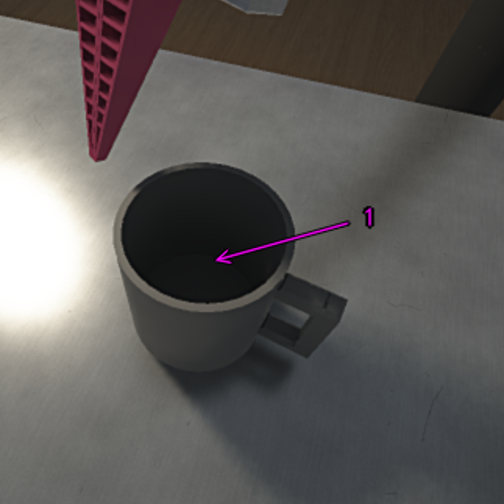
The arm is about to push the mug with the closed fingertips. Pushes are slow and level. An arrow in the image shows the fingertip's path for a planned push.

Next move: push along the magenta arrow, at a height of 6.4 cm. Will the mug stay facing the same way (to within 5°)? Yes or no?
Yes
